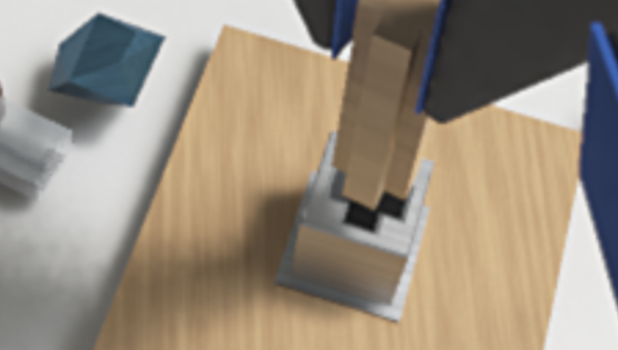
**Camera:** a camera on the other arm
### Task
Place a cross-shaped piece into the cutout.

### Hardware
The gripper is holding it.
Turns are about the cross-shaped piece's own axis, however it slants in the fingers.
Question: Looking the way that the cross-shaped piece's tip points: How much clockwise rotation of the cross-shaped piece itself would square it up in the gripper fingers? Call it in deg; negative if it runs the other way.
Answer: 10.7

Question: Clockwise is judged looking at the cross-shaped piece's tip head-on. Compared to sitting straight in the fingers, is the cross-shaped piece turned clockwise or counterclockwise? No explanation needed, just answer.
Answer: clockwise

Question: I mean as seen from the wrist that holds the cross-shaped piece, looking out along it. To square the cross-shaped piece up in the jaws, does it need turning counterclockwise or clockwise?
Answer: clockwise

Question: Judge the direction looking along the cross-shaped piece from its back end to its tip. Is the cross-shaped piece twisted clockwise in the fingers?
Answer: no
